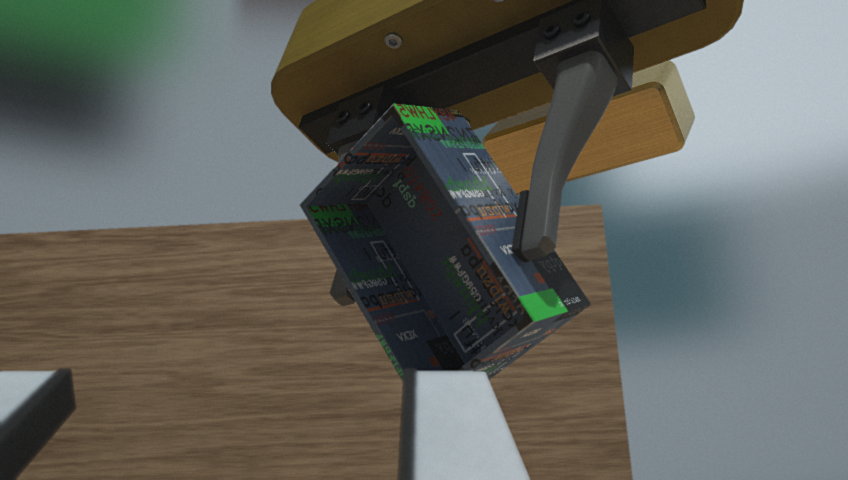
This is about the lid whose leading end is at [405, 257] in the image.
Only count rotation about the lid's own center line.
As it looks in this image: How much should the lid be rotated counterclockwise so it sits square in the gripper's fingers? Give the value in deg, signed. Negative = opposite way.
-23
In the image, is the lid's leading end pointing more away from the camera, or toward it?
toward
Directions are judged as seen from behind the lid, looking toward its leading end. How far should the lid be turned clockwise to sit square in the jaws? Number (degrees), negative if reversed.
-23
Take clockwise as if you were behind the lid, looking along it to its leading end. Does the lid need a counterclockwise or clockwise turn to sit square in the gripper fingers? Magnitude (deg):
counterclockwise, 23 deg
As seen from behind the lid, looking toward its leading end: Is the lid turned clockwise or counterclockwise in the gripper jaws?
clockwise
